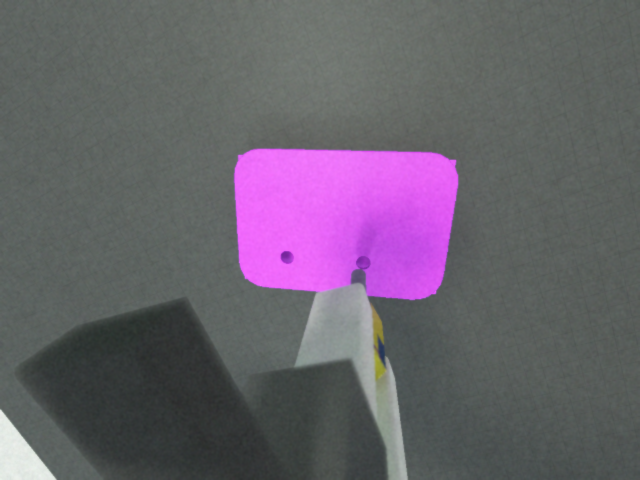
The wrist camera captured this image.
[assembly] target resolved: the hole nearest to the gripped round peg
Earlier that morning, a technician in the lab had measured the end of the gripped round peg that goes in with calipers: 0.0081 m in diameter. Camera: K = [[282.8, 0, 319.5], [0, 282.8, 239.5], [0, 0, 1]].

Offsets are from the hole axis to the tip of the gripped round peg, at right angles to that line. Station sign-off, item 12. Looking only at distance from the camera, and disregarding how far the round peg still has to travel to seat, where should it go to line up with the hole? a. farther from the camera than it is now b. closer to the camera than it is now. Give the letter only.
b
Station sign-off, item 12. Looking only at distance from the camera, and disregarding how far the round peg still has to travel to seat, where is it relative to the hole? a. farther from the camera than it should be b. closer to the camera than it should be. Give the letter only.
a
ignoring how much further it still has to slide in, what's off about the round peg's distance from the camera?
it's too far
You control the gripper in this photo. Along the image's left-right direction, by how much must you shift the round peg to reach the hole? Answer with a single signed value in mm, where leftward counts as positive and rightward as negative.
-2.6 mm
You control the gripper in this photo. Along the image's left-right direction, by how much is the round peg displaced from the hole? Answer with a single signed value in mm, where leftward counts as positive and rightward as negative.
+2.6 mm
